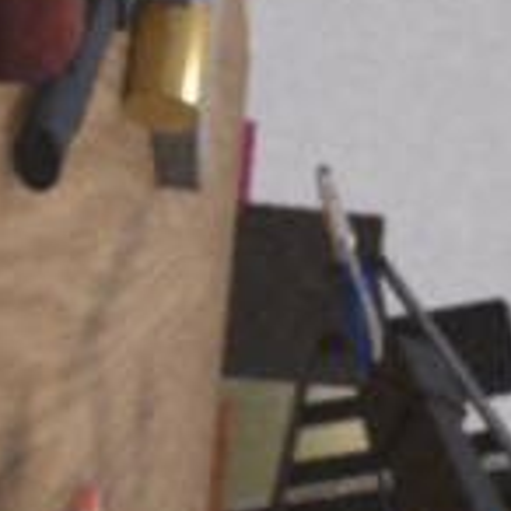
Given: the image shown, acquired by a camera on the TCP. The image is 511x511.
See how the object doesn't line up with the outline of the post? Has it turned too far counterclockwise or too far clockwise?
clockwise
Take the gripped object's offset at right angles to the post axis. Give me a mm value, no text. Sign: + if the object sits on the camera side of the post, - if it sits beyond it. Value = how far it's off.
4.2
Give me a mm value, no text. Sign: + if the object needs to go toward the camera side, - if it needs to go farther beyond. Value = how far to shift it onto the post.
-4.2
